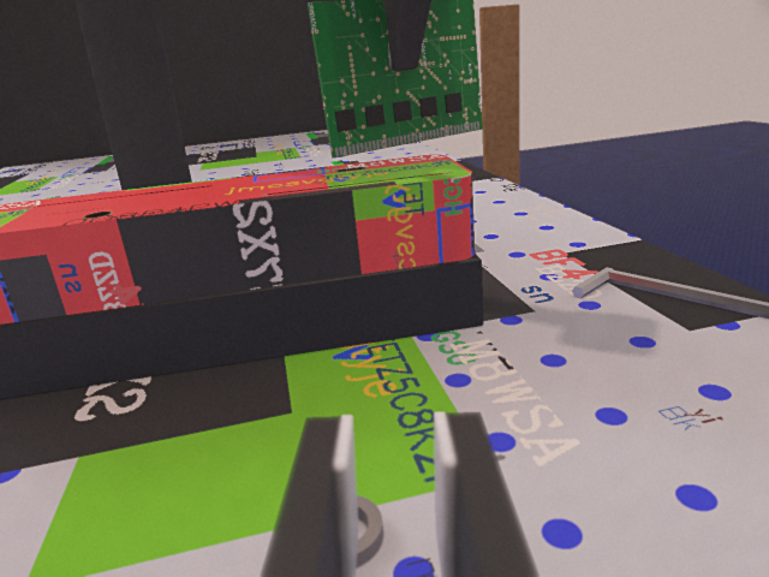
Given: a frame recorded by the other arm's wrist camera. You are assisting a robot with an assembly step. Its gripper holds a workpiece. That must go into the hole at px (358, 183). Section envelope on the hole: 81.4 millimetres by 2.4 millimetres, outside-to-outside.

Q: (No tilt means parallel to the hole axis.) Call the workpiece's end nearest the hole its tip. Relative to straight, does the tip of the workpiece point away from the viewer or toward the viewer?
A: toward
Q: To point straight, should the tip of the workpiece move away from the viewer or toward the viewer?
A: away
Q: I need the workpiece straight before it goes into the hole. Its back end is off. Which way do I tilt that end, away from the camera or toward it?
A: Toward the camera.
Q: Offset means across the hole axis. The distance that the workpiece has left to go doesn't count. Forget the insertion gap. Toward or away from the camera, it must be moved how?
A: Toward the camera
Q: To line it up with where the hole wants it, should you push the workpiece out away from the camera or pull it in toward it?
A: Pull in
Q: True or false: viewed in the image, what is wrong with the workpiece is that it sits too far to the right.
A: True
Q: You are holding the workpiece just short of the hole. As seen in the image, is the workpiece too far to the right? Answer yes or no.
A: Yes
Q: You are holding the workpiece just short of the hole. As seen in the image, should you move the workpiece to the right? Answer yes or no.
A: No
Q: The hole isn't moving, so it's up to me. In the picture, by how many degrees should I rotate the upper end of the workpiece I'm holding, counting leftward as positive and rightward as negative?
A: -2°
